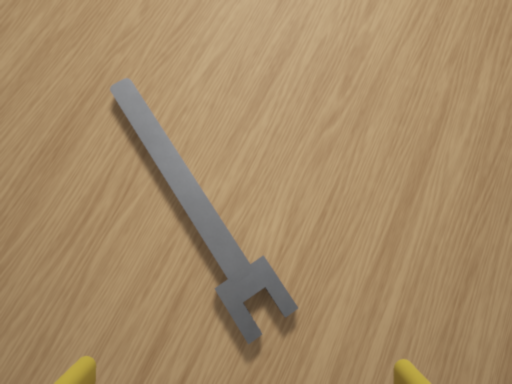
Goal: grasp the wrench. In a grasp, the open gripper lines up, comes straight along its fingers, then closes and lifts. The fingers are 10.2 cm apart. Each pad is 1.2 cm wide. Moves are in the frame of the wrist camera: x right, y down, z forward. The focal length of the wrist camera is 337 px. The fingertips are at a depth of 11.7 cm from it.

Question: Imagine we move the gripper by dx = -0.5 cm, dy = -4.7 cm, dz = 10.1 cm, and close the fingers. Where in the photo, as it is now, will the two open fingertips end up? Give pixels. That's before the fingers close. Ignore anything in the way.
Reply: (163, 214) and (321, 217)

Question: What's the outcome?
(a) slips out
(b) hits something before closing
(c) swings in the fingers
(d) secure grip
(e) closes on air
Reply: e
